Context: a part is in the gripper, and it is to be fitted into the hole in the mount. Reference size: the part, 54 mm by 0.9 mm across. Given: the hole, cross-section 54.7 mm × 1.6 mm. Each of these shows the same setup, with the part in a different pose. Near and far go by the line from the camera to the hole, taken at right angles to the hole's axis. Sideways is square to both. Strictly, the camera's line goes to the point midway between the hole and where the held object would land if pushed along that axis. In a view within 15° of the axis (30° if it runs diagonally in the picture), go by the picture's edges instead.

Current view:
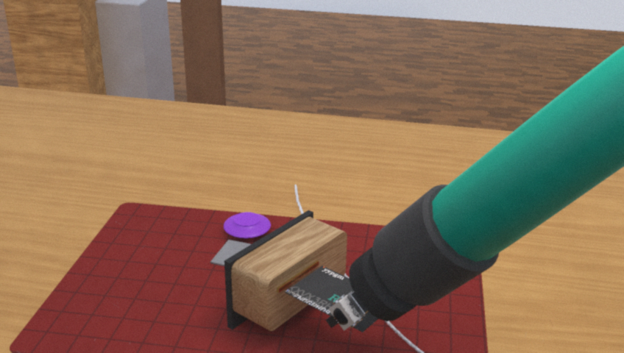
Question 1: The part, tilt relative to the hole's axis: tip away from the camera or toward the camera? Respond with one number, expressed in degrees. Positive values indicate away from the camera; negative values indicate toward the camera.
0
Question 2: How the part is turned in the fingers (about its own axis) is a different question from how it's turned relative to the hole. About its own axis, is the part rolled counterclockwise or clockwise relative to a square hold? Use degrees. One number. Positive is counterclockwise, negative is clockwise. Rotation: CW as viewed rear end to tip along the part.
0
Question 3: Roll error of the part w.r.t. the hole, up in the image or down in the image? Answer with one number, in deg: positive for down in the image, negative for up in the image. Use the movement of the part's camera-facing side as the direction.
0
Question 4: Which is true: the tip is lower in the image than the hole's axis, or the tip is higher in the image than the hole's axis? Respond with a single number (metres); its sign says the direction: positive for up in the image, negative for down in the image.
0.0000
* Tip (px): [303, 278]
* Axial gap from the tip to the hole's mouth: 0.0051 m

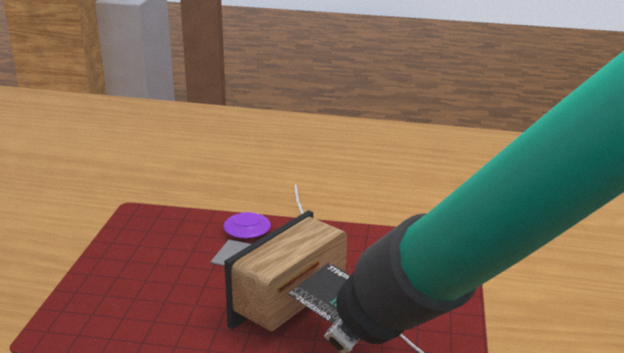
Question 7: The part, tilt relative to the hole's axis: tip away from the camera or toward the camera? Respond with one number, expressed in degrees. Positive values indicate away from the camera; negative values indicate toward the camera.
2
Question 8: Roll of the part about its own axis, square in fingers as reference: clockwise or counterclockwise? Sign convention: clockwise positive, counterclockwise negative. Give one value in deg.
9
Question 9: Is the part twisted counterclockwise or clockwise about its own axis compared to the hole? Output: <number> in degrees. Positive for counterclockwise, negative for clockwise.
10
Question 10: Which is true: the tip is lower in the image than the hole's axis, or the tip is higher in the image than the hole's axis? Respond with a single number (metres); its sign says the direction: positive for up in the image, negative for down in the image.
0.0027
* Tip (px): [308, 277]
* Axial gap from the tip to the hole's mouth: 0.0066 m

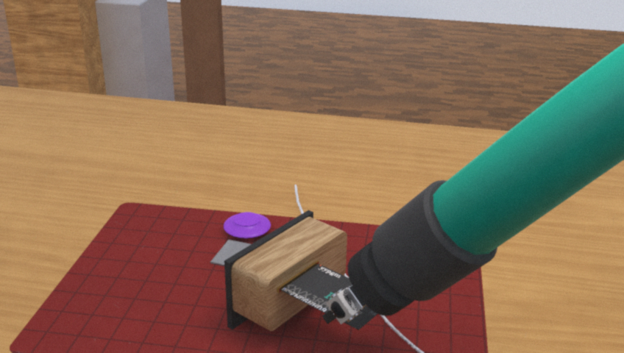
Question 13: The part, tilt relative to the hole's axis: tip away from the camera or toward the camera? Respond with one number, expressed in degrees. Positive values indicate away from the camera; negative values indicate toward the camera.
0
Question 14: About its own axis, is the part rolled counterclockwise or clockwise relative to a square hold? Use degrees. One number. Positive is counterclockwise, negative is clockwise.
3
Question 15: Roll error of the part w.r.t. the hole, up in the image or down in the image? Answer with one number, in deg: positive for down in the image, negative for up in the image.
0
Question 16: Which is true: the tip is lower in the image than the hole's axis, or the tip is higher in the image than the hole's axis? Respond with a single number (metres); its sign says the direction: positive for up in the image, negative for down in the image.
0.0001
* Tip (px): [300, 276]
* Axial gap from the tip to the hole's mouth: 0.0009 m

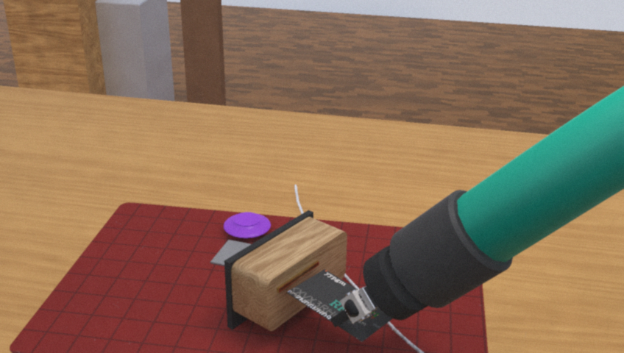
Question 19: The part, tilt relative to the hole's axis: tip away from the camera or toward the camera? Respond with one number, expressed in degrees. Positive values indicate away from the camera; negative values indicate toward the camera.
-3
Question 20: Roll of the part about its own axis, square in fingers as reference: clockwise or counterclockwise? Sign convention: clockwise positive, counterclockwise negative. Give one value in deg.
-10
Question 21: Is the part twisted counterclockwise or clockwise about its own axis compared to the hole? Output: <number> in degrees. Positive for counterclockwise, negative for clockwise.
-3
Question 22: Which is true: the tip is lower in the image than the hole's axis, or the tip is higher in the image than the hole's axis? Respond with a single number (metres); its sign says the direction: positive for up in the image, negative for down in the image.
-0.0006
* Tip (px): [305, 280]
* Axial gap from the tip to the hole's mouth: 0.0053 m
